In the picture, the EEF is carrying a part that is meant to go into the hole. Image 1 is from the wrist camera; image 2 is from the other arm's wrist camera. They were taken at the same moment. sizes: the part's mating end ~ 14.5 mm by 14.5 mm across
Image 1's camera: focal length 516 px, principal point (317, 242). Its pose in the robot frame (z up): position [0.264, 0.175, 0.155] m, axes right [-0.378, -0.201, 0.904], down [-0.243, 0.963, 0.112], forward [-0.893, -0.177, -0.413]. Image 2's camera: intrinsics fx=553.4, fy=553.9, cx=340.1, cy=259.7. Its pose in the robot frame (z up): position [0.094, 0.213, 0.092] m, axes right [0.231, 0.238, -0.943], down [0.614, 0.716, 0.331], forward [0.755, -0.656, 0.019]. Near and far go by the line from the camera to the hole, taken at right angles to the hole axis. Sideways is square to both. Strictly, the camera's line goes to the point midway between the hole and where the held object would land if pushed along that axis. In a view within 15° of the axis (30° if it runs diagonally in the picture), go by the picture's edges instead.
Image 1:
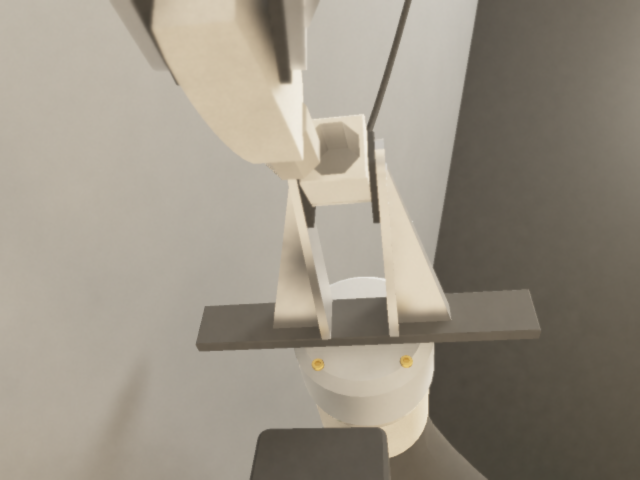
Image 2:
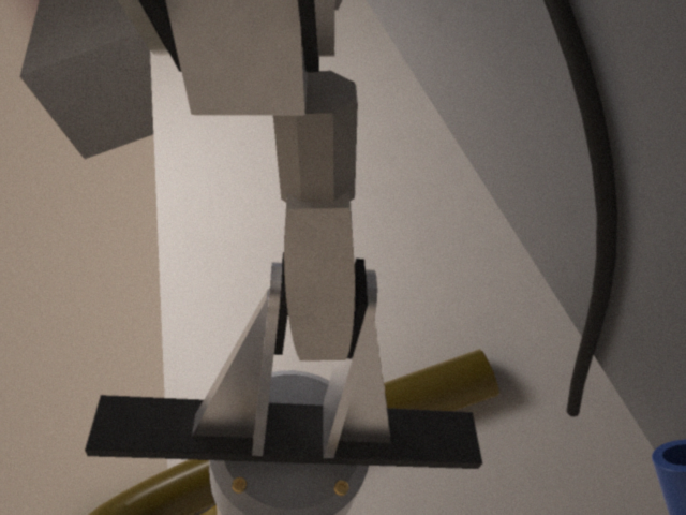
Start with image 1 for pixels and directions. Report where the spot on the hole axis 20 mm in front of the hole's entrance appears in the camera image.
(321, 114)

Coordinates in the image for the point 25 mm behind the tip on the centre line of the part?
(272, 113)

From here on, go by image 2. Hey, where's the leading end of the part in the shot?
(314, 91)

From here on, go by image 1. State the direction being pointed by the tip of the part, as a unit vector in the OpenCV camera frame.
[0.15, 0.21, 0.97]

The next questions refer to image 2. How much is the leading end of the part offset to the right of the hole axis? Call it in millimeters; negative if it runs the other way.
10.3

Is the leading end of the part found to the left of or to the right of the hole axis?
Right

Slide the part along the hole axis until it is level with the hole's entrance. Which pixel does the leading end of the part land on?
(314, 90)

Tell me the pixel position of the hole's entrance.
(254, 86)

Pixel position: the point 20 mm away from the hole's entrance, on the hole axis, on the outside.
(265, 178)

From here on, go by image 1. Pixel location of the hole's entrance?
(331, 148)

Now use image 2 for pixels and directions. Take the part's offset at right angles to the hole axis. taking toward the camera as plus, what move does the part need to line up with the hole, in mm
-2.1 mm

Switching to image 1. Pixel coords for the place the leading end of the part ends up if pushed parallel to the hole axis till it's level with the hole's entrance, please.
(293, 155)

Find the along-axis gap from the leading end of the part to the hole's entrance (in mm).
0.1 mm

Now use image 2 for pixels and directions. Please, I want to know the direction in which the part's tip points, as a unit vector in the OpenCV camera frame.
[0.00, -0.68, -0.74]

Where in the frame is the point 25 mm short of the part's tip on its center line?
(318, 201)

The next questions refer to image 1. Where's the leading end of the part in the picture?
(293, 154)
